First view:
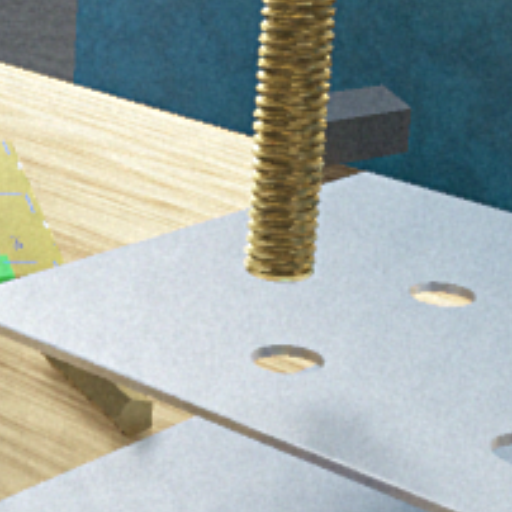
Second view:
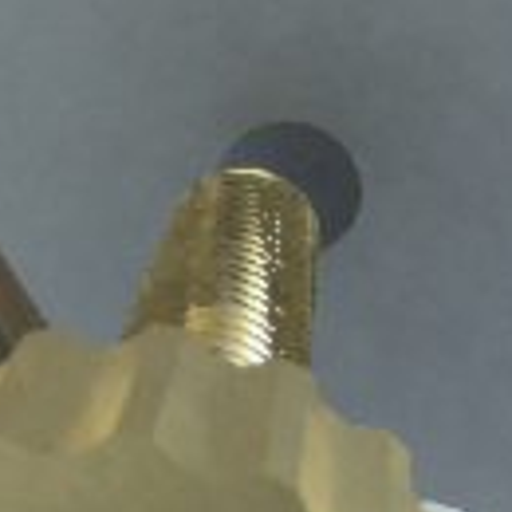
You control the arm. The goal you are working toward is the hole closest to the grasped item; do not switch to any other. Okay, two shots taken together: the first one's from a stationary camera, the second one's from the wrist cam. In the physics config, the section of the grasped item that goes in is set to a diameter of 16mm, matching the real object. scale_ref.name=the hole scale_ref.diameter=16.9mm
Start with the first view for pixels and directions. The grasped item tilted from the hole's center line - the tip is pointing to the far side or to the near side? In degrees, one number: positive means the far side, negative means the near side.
0
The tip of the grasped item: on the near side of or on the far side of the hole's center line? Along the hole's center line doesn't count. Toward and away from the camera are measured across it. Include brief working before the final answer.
The first view: tip at (279, 271), hole at (287, 359)
The second view: tip at (244, 240), hole at (287, 193)
Let g be the gap along the axis, d the offset away from the first view's camera, and s the offset to the right in the first view
s ≈ -3.3 mm
In the first view it looks 18.8 mm out along the axis: 0.92 g + 0.38 d = 18.8
In the second view it looks 5.5 mm out along the axis: 0.25 g - 0.95 d + 0.21 s = 5.5
Solving: g = 20.9 mm, d = -1.0 mm
Answer: Near side
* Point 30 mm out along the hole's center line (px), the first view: (297, 230)
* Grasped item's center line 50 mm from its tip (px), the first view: (296, 48)
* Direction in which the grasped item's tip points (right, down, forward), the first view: [-0.07, 0.97, 0.24]
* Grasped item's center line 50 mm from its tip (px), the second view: (195, 425)
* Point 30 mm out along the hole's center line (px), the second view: (273, 269)
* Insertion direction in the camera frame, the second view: [0.17, -0.42, 0.89]
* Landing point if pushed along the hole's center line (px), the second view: (257, 190)
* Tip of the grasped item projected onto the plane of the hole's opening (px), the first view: (272, 359)
